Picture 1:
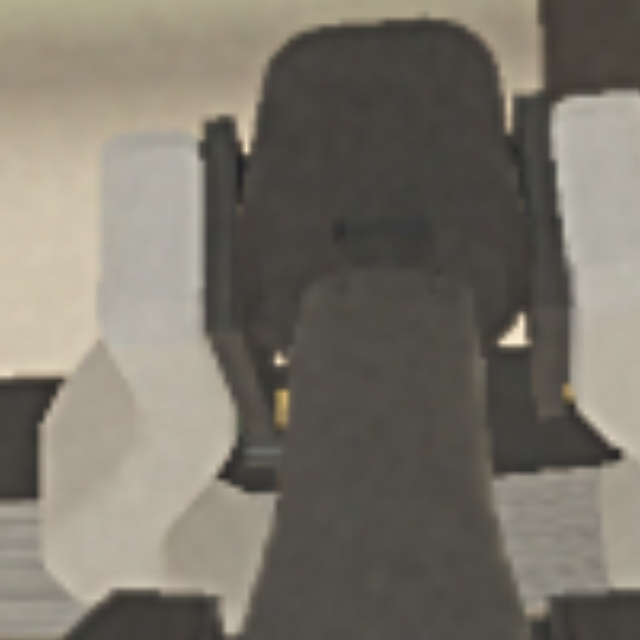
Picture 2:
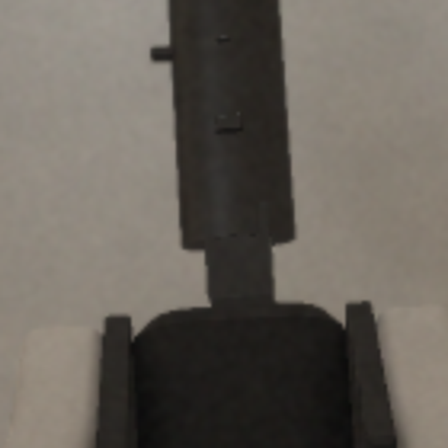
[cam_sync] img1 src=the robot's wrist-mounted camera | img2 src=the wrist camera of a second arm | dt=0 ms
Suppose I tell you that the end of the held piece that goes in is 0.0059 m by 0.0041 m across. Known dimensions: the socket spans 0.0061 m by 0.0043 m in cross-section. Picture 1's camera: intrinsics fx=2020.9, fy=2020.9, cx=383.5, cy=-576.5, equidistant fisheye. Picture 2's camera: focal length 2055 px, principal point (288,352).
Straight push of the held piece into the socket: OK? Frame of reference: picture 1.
No. Twist the held piece 5° counterclockwise, as seen from its rear end. Then guide it straight in.
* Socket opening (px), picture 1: (386,248)
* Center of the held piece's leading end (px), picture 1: (387,264)
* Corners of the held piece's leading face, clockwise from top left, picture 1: (339,234), (434,234), (434,292), (340,292)
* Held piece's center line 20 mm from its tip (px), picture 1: (386,411)
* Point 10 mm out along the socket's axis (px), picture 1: (386,314)
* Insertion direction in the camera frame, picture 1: [0.00, 0.00, 1.00]
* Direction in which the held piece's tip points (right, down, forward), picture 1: [0.00, 0.00, 1.00]
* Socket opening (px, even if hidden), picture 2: (243,328)
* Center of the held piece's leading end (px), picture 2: (242,302)
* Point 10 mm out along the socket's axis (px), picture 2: (237,223)
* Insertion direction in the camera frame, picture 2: [0.06, 0.96, -0.26]
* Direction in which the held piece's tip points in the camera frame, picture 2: [0.06, 0.96, -0.26]
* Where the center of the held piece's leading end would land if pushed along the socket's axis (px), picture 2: (243,328)
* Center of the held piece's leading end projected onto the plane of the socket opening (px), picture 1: (387,249)
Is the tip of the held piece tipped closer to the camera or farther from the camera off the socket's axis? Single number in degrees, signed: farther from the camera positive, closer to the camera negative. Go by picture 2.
0
